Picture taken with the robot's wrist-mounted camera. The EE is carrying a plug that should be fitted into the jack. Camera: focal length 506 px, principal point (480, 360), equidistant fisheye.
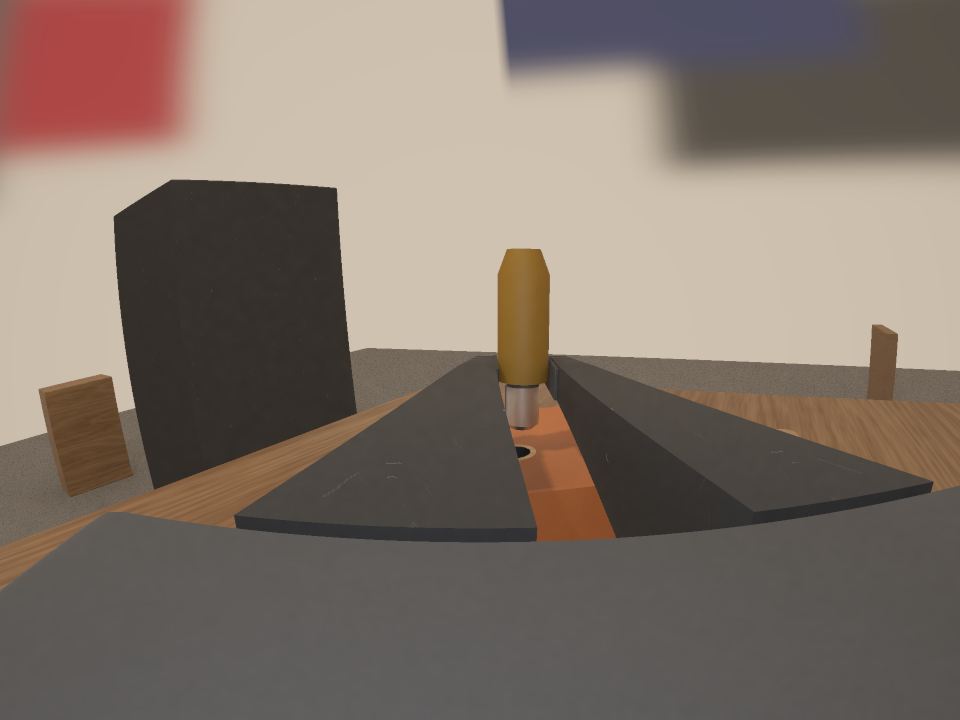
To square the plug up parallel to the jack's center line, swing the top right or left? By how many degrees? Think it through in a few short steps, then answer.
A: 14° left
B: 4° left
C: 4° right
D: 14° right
Tip at (521, 426)
50 mm back along its center line: (523, 251)
If it were straight, that would be at (512, 251)
The difference has a component of 11.8 px right
At about 3.63 px/mm, that's 11.8 / 3.63 = 3.3 mm
Its top leans asin(3.3 / 50) = 4° that way, so its tip points left
Final answer: B
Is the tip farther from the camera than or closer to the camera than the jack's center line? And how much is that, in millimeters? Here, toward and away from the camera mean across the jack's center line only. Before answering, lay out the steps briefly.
Tip at (521, 426), jack at (513, 452)
Gap along the axis ≈ 6.7 mm
Pushed straight in, it lands at (522, 448)
Its miss has a component of 3.8 px farther from the camera
Scale that way ≈ 1.21 px/mm
Offset = 3.8 / 1.21 = 3.1 mm
Final answer: Farther, 3.1 mm
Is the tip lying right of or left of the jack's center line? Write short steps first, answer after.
Tip at (521, 426), jack at (513, 452)
Gap along the axis ≈ 6.7 mm
Pushed straight in, it lands at (522, 448)
Its miss has a component of 9.5 px right
Scale that way ≈ 3.44 px/mm
Offset = 9.5 / 3.44 = 2.8 mm
Final answer: Right
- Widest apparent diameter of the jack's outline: 35 px
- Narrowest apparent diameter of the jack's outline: 12 px
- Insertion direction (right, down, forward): [0.06, 0.98, 0.18]
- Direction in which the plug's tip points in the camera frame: [0.00, 0.98, 0.18]
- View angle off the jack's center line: 69°
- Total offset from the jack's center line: 4.2 mm
